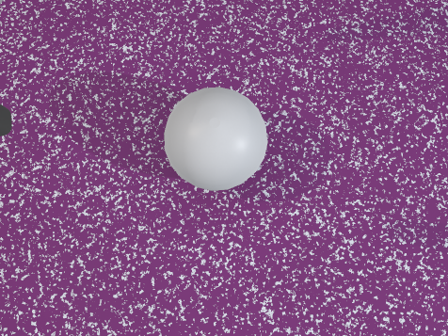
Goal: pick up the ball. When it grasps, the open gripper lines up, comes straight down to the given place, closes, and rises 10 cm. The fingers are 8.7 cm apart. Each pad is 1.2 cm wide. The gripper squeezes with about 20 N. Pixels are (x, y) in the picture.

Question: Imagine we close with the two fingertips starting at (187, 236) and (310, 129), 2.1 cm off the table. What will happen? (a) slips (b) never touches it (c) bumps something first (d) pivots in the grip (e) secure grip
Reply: a
